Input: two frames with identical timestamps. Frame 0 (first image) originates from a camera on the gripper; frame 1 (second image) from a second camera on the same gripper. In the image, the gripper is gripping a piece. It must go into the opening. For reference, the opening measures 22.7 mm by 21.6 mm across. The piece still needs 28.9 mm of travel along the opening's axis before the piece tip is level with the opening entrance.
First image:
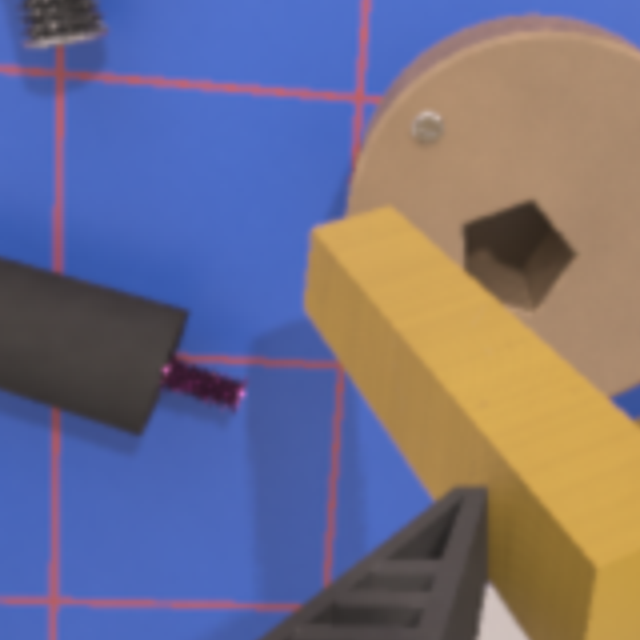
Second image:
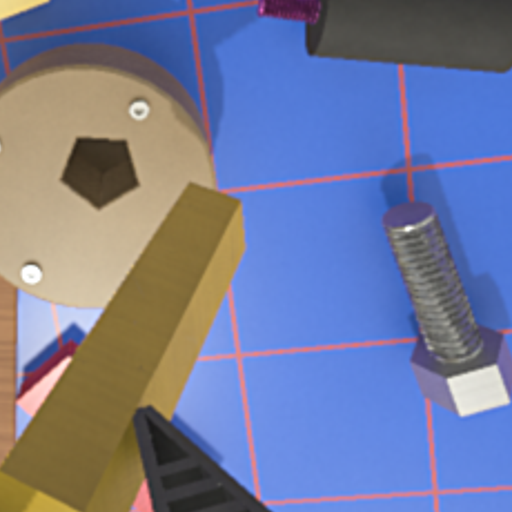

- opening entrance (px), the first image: (514, 258)
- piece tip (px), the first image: (362, 268)
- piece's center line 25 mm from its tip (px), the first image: (410, 322)
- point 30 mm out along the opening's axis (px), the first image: (528, 314)
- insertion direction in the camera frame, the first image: [-0.11, -0.23, 0.97]
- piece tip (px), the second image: (207, 221)
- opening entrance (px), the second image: (100, 170)
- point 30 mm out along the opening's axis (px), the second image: (93, 214)
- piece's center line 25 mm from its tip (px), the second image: (178, 272)
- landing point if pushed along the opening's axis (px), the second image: (199, 177)
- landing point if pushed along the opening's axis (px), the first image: (370, 219)

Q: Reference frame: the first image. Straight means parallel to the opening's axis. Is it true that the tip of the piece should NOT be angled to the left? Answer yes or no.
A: yes

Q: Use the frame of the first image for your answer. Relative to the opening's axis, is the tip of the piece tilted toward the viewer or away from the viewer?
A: toward

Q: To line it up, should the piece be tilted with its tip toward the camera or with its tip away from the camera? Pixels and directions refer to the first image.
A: Tilt it 2° with its tip away from the camera.

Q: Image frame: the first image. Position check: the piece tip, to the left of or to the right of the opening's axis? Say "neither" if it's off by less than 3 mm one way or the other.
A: left

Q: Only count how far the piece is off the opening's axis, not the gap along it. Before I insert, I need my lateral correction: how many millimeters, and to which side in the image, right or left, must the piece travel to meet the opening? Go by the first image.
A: 26.4 mm, right

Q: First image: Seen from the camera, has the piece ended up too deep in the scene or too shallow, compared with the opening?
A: Too shallow

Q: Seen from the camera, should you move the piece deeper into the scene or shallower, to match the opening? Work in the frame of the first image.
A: Deeper

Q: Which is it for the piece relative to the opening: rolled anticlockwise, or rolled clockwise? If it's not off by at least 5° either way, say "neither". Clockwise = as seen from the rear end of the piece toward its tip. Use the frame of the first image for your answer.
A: clockwise

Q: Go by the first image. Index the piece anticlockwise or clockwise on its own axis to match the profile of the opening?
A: anticlockwise
